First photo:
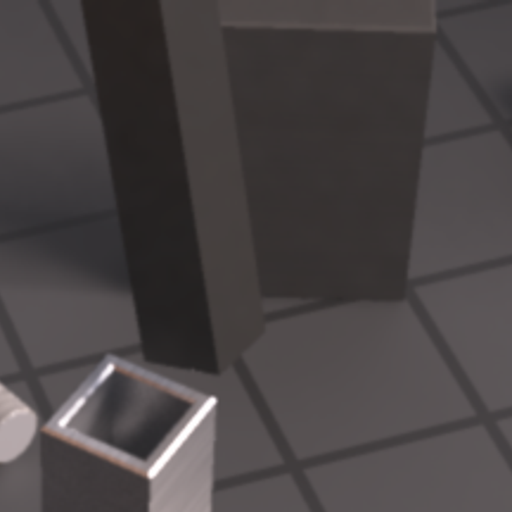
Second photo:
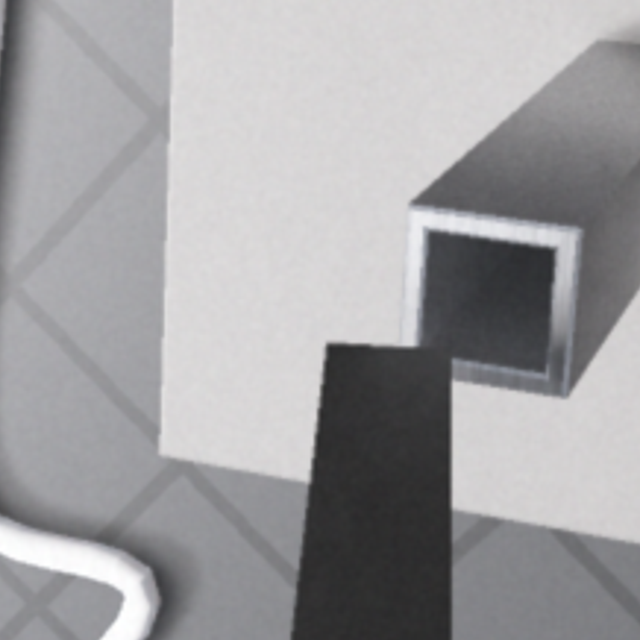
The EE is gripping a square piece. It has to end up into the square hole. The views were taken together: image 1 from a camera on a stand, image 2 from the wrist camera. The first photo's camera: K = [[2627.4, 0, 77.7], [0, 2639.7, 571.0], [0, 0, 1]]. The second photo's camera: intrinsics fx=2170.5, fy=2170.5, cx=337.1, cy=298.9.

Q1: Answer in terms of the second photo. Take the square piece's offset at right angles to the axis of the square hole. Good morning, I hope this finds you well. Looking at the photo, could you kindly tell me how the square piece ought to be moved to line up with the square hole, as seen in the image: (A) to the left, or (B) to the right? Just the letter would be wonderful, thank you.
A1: B
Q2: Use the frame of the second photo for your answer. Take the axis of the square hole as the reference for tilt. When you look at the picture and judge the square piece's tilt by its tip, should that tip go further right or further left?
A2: The tip should go further right.
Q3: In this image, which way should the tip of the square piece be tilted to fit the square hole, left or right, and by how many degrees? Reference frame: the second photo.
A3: Right, 15 degrees
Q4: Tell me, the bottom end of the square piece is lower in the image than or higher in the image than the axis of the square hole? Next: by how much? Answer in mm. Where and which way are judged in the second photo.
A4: Lower, 6.9 mm
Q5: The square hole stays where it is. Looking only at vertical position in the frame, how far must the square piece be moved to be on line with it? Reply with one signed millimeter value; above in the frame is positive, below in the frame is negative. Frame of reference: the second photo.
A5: +6.9 mm
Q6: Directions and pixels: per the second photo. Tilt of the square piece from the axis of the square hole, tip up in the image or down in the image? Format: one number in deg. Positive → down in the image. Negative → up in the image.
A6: -8
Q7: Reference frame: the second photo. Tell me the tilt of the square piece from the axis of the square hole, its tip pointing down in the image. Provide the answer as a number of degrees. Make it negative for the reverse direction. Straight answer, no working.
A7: -8
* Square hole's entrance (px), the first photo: [128, 412]
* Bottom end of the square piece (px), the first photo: [205, 348]
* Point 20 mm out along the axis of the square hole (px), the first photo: [130, 287]
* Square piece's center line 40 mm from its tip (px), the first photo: [154, 31]
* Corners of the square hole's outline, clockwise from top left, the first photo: [112, 366], [193, 401], [144, 459], [63, 423]
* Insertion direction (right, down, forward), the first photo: [0.00, 0.66, 0.75]
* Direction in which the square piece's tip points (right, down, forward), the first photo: [0.17, 0.82, 0.55]
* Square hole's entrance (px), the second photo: [486, 303]
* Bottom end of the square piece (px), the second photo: [385, 399]
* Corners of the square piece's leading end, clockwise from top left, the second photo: [325, 340], [452, 348], [444, 457], [320, 450]
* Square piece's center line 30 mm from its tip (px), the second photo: [373, 599]
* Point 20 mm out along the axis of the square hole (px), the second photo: [420, 377]
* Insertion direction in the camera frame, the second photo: [0.31, -0.29, 0.90]
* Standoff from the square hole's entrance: 7.8 mm
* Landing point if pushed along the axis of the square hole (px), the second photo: [411, 370]
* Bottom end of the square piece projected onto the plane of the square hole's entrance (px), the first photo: [203, 394]
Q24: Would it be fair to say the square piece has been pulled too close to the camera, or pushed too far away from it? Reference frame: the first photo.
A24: pushed
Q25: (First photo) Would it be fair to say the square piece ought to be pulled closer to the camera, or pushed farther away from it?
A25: pulled
